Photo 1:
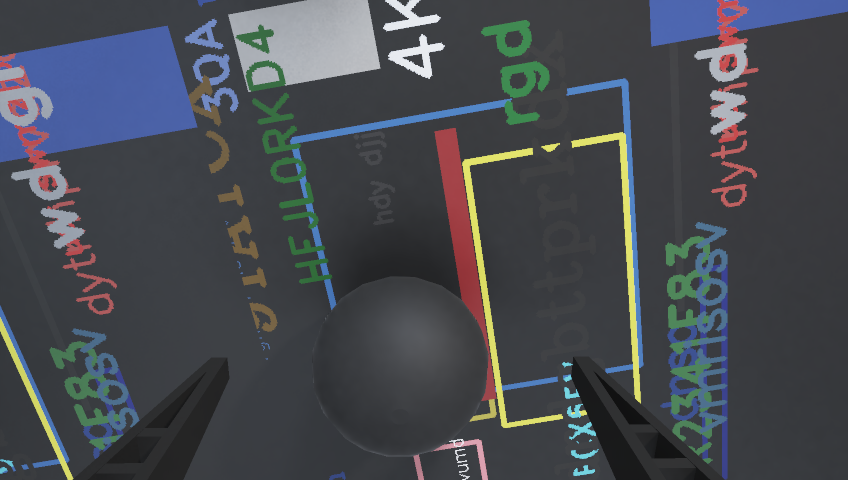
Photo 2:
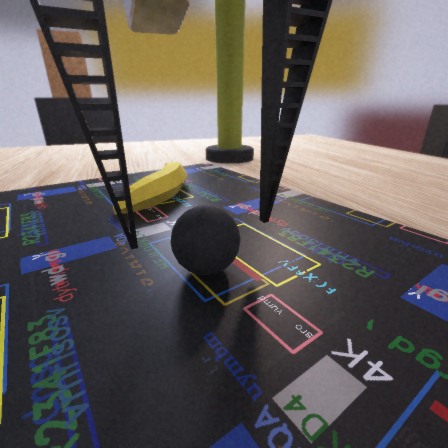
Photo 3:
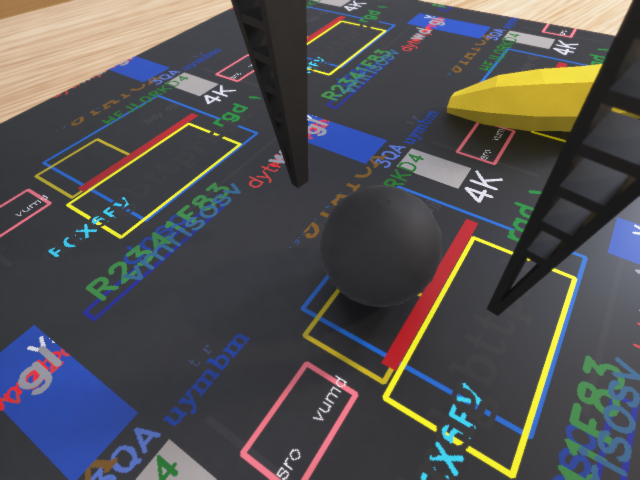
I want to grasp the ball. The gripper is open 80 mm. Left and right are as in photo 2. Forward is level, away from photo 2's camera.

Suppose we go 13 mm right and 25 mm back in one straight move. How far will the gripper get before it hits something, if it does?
All the way
